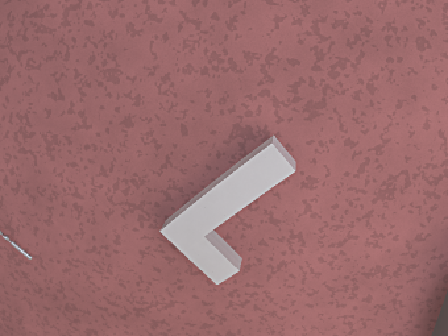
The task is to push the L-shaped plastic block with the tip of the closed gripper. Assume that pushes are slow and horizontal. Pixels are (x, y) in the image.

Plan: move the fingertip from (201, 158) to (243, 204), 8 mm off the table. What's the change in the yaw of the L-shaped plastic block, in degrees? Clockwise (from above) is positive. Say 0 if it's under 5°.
26
